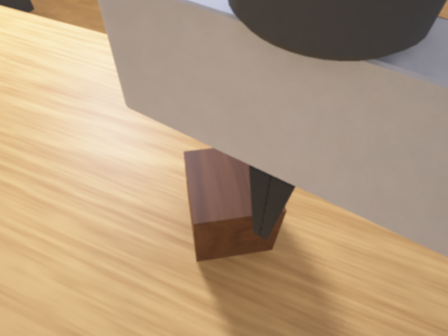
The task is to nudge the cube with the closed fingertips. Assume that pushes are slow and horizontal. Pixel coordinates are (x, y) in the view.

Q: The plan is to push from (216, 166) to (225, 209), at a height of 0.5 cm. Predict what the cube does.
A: It slides along with almost no turn.
